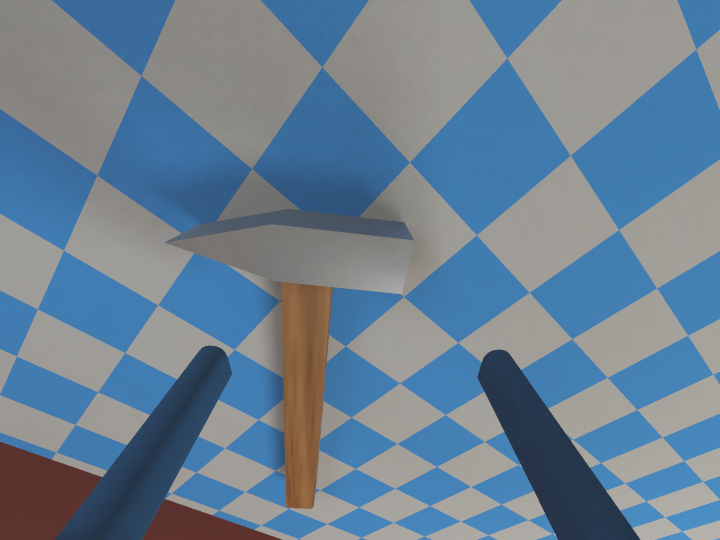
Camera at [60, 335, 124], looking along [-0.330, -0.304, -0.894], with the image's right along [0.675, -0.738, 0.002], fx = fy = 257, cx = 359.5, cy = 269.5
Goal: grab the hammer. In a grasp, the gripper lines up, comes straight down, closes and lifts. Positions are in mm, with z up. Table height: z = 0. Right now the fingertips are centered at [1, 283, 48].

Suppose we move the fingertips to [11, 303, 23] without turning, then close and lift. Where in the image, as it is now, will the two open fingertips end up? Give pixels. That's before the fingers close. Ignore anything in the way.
[227, 282] and [448, 286]

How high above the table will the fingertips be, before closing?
23 mm

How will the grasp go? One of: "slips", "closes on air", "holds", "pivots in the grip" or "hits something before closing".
slips
